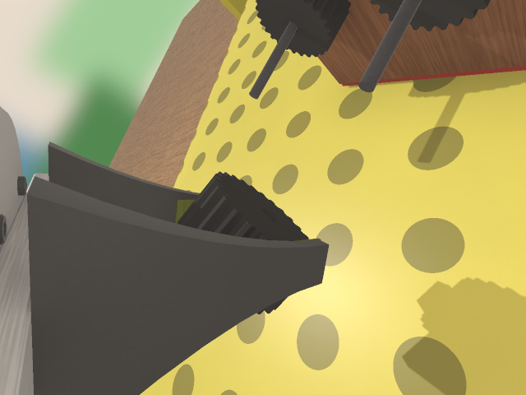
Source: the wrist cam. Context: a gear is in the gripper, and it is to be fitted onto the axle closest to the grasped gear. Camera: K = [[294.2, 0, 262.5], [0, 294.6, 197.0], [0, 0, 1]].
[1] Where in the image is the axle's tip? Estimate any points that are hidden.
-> (366,87)
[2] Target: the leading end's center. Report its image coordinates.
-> (269,215)
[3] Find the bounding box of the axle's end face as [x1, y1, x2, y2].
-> [358, 81, 374, 92]
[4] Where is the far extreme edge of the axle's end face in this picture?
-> (363,91)
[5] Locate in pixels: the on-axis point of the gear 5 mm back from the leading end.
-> (259,226)
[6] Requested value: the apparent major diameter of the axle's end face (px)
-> 16 px
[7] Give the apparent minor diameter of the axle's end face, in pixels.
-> 9 px
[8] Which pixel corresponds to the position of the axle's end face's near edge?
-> (368,83)
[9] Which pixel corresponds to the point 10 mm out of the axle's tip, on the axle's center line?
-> (351,114)
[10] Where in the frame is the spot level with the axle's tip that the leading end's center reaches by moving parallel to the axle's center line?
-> (340,84)
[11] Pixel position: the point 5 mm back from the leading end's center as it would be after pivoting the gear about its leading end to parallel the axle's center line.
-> (262,229)
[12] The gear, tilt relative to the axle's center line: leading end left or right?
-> Right
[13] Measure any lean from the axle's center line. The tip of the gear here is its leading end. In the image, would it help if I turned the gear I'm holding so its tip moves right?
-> No
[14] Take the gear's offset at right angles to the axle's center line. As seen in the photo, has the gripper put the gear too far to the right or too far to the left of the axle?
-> It has put it too far to the left.
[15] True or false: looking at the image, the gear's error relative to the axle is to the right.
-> False
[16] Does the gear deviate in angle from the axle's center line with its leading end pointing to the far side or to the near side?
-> Near side
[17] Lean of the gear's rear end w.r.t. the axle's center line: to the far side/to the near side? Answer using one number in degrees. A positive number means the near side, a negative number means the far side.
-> -14.8
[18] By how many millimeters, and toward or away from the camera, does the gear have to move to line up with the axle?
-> 5.3 mm toward the camera.
